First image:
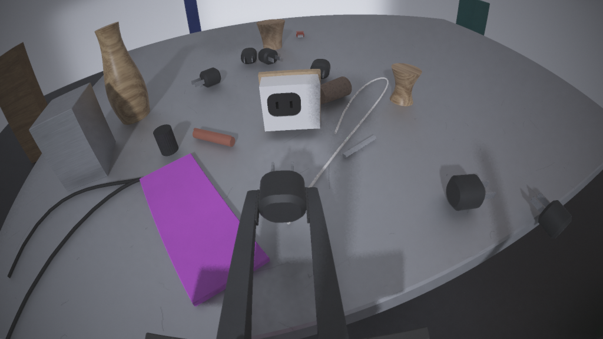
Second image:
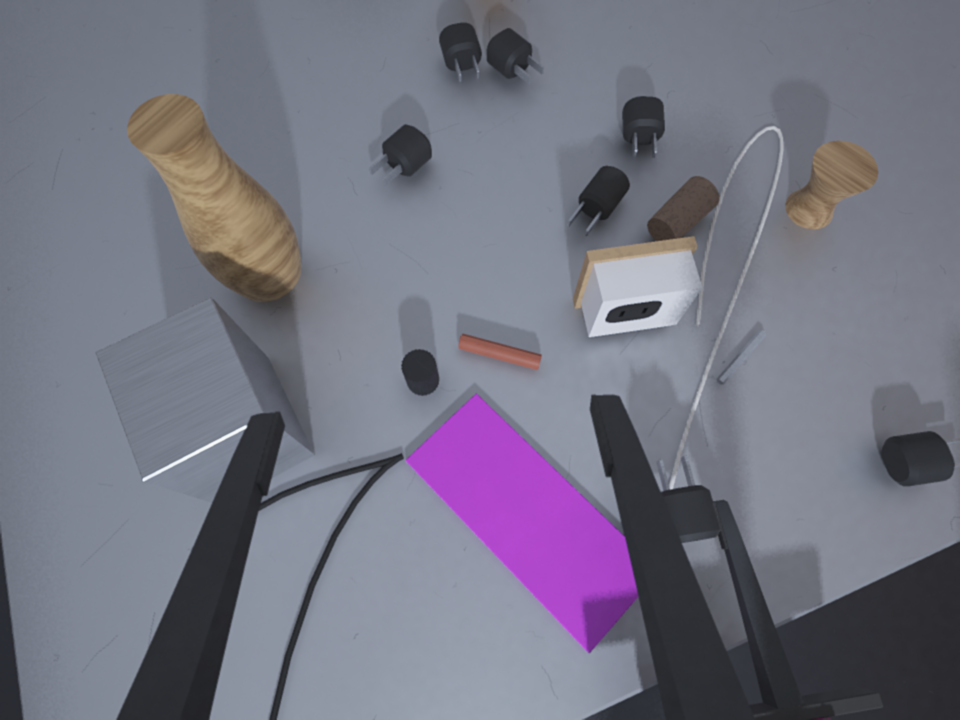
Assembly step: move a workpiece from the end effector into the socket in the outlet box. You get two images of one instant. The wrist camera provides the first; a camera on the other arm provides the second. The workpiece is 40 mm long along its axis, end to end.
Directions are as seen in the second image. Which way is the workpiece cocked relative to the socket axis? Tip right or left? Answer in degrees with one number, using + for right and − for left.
0.0
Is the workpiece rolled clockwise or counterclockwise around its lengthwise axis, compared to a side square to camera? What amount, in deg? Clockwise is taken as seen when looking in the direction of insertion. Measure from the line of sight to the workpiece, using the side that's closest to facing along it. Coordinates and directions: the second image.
clockwise, 18.4 deg
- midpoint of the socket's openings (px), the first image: [284, 104]
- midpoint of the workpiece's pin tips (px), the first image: [282, 164]
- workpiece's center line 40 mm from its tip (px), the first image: [282, 212]
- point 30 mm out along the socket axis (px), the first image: [283, 122]
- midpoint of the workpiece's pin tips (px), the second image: [671, 458]
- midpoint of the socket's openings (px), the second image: [633, 312]
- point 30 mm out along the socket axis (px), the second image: [646, 363]
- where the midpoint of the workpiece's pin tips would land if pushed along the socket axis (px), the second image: [633, 312]
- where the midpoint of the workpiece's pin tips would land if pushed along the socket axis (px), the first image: [284, 105]
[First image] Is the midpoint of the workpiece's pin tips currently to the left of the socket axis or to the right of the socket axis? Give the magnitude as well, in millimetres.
0 mm
